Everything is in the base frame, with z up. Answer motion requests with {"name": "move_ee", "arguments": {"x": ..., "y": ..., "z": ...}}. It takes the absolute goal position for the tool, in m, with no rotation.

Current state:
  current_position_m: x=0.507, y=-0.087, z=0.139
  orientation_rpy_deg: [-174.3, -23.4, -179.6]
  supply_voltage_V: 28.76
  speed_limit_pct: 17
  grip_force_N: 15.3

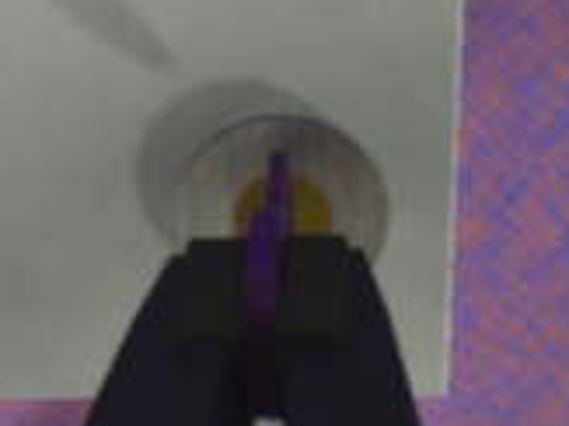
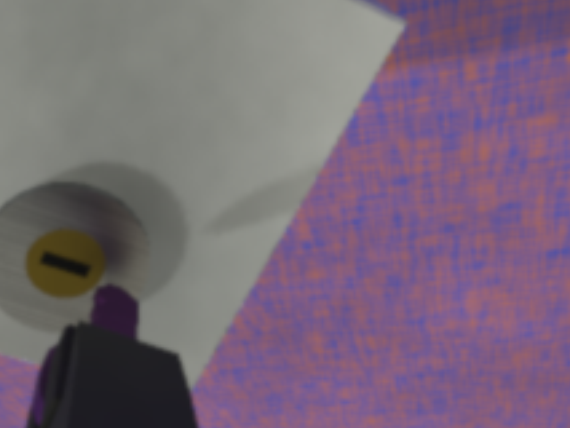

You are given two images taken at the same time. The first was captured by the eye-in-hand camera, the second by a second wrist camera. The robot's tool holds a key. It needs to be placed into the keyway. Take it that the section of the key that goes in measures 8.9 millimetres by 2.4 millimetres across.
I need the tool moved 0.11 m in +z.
{"name": "move_ee", "arguments": {"x": 0.507, "y": -0.087, "z": 0.249}}
